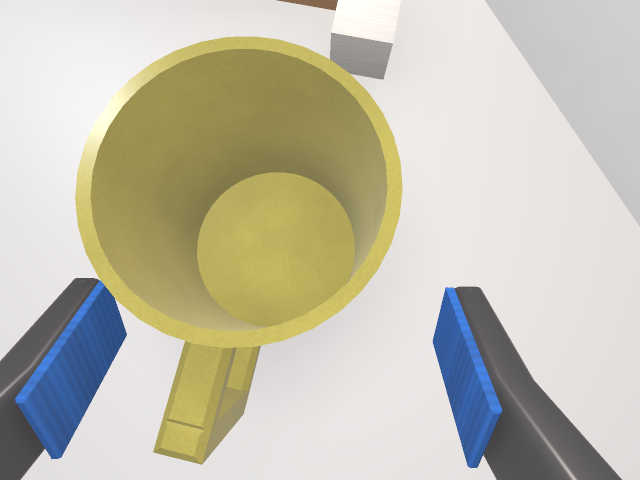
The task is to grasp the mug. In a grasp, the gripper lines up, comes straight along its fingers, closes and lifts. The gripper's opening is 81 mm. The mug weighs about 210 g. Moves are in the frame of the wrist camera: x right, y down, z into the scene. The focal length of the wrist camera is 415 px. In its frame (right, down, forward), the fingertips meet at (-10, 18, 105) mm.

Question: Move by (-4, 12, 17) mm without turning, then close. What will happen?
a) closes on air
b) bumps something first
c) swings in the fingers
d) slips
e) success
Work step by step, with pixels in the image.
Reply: Open fingertips: (133, 338) and (407, 344)
Their height above the table: 55 mm
Way in: clear.
The fingers overlap it by 34 mm from their tips.
Width at the pads: 25 mm
Once gripped, the pads press on it head-on.
Weight: about 210 g
Center of mass: (262, 246)
The pads can hold that.
Answer: e

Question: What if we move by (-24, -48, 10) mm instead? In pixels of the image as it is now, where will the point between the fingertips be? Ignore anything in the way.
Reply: (196, 132)

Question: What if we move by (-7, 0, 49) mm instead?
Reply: (272, 288)

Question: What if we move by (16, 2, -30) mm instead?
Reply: (348, 353)

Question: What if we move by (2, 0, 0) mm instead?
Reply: (288, 311)

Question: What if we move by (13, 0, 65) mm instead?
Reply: (326, 284)

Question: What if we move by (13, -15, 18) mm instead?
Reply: (328, 251)

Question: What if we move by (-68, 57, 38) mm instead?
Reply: (93, 457)

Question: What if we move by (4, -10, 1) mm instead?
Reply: (295, 269)
